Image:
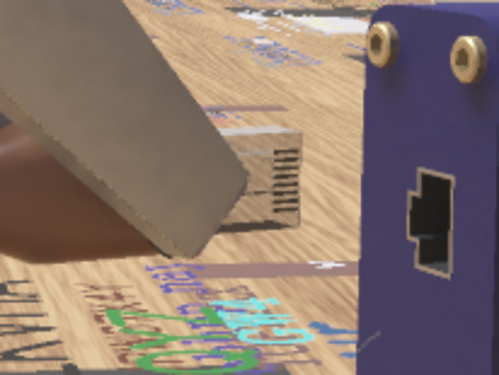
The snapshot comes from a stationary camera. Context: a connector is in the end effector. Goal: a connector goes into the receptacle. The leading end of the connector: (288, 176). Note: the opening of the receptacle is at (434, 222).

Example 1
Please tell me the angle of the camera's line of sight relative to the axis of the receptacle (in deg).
56
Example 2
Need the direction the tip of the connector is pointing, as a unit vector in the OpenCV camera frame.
[0.86, 0.03, 0.51]
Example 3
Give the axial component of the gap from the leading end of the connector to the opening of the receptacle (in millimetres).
21.9
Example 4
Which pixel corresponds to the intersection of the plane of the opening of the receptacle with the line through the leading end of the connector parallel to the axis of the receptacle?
(437, 167)
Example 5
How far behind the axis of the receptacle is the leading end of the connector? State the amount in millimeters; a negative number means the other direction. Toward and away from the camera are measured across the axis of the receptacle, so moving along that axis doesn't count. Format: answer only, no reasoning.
-1.5
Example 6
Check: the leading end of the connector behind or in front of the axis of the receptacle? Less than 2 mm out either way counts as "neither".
neither
